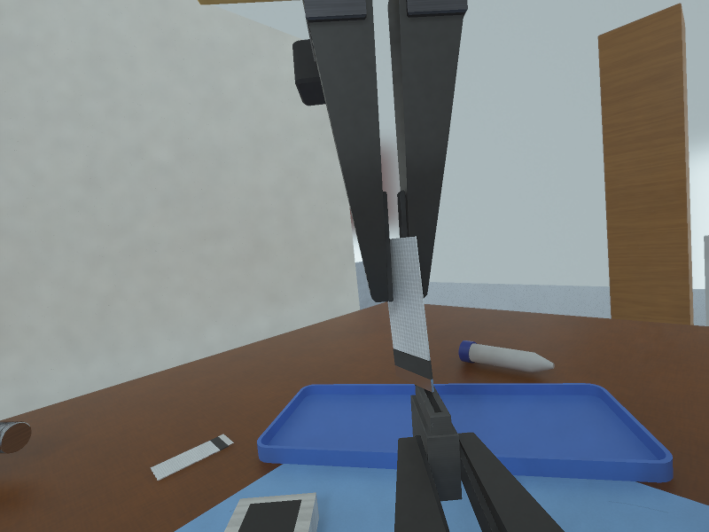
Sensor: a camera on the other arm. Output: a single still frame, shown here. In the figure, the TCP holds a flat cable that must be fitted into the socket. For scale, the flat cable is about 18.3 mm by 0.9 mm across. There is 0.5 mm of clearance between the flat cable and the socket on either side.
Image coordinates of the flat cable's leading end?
(414, 383)

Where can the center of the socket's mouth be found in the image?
(431, 396)

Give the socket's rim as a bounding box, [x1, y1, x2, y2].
[421, 383, 442, 412]

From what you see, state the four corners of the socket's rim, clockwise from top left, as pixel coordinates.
(421, 384), (427, 383), (442, 411), (435, 412)

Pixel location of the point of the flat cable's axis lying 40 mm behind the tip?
(400, 263)

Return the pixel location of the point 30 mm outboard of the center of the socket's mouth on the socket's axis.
(425, 300)

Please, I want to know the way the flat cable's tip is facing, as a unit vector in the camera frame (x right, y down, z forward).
[0.12, 0.99, 0.08]

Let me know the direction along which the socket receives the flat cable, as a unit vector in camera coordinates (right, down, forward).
[0.07, 1.00, 0.07]

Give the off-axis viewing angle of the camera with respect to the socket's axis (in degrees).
65 deg

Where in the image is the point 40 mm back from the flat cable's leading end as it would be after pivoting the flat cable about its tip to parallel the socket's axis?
(407, 263)

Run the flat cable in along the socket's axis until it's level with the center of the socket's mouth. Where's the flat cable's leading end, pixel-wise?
(414, 386)

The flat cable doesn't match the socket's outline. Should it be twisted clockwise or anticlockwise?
clockwise

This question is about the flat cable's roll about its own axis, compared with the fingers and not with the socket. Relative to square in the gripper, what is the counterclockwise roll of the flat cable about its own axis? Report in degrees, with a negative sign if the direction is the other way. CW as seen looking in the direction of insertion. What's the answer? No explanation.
30

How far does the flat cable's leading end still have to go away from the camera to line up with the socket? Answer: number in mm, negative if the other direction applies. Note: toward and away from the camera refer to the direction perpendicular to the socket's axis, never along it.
-8

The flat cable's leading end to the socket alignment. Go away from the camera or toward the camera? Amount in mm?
toward, 8 mm

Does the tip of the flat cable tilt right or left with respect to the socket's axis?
right

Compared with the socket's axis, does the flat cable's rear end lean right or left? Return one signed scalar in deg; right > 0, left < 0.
-3

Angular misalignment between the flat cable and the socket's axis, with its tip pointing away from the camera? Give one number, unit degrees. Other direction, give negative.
1
